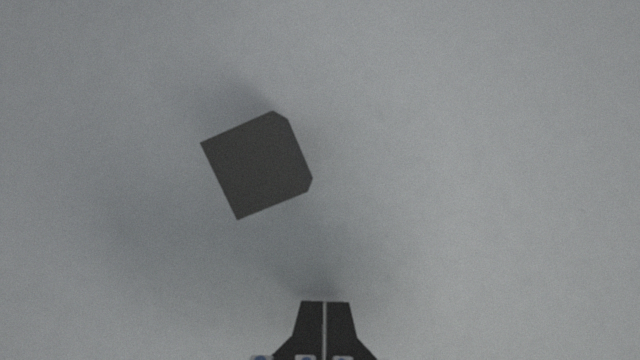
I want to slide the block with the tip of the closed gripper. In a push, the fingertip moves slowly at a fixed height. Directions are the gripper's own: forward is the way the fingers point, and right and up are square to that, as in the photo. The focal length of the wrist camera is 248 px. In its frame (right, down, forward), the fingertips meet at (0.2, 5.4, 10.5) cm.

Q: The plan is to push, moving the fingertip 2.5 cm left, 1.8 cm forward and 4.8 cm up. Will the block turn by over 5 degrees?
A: Yes.

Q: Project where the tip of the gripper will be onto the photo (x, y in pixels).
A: (262, 189)

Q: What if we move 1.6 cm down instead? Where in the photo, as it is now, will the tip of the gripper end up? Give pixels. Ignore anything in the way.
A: (324, 331)
